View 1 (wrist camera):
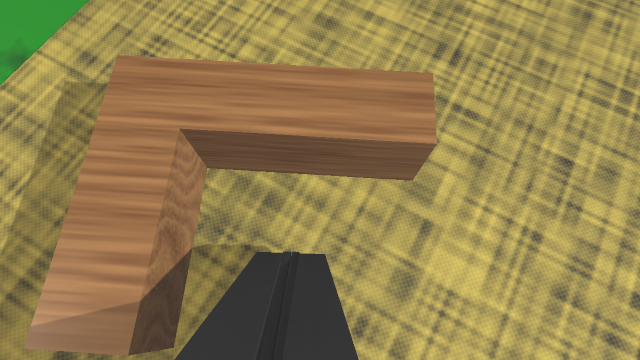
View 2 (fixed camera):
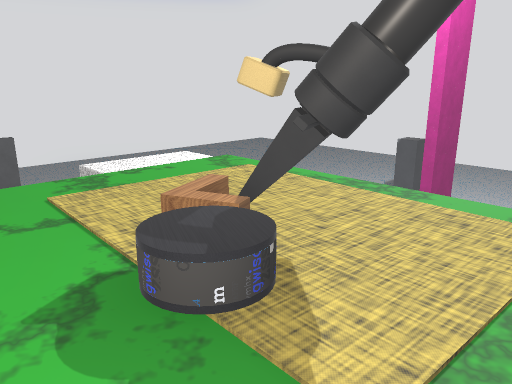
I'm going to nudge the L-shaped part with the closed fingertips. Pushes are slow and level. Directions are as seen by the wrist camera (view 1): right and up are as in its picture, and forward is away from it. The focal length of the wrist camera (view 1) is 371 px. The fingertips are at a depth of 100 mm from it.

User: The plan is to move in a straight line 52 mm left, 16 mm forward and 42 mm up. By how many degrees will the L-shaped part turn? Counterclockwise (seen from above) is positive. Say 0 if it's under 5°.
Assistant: -34

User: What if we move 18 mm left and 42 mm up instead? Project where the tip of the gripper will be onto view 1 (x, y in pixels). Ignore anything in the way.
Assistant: (225, 112)

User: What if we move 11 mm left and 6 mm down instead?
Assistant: (251, 290)
